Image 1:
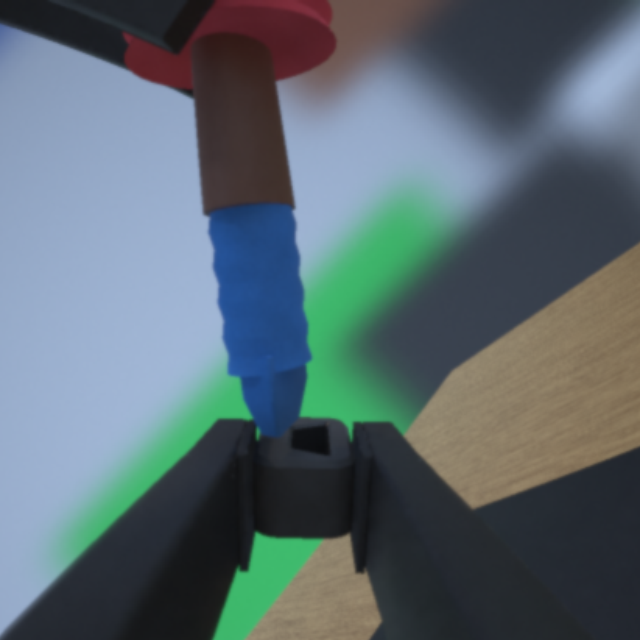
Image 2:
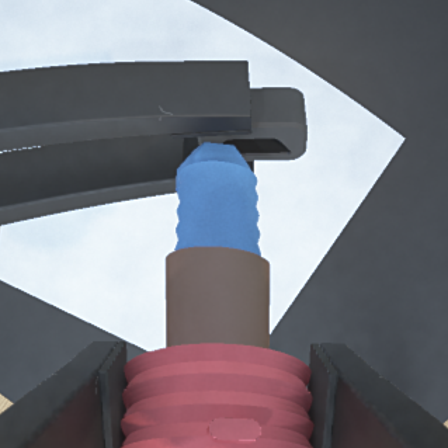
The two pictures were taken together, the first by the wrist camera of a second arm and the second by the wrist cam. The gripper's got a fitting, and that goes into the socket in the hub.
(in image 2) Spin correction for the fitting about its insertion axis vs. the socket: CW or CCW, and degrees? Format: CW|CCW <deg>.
CCW 14

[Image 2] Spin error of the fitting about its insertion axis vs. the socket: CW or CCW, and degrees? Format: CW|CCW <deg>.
CW 14

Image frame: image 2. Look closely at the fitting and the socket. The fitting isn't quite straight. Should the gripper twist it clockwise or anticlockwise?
anticlockwise

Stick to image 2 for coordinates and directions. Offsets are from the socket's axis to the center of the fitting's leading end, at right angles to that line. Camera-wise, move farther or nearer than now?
Farther

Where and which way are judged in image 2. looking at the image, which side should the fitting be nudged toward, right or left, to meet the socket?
right

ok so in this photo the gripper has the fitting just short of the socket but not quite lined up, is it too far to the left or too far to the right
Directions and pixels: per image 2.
too far to the left

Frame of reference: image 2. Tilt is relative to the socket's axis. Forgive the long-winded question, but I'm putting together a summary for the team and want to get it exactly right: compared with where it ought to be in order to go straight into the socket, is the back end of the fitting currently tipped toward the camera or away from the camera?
Toward

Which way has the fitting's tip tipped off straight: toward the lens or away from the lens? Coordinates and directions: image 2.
Away from the lens, by 8°.

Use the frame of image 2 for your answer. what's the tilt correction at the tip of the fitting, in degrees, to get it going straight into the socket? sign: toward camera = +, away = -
+8°
